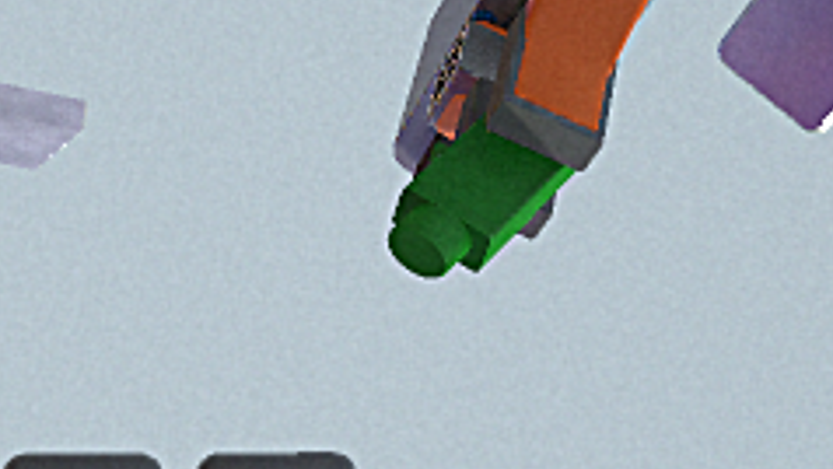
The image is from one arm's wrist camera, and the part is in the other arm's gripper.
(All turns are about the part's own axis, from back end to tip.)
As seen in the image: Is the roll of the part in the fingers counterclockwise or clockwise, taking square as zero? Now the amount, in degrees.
Counterclockwise, 10°
